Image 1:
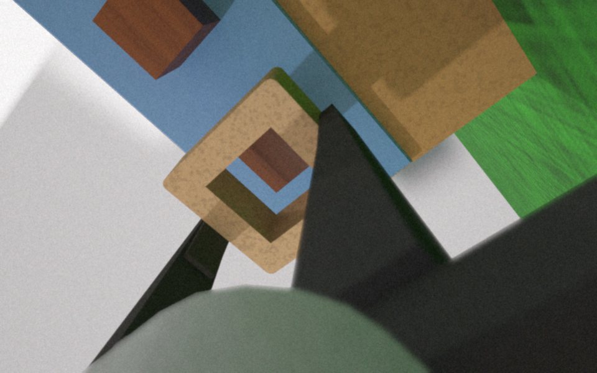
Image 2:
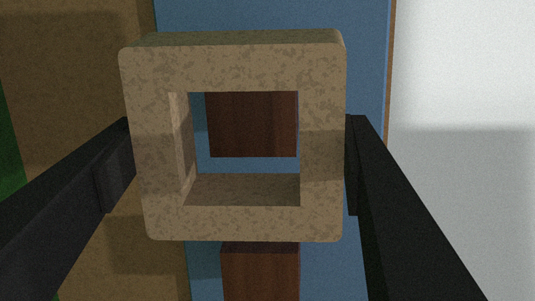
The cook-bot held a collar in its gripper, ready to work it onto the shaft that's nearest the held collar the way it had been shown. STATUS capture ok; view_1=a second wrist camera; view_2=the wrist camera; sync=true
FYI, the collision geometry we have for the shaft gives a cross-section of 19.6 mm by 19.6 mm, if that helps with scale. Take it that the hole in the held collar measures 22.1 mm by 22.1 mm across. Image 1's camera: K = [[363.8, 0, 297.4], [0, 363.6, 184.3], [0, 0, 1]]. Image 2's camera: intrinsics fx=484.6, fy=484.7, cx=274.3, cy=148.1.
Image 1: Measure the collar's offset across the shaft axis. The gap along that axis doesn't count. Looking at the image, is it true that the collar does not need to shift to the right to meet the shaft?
Yes
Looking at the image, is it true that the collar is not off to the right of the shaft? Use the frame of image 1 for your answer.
No
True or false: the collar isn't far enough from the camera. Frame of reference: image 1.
False
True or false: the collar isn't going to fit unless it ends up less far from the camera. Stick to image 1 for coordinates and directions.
True
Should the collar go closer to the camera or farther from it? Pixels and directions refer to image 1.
Closer
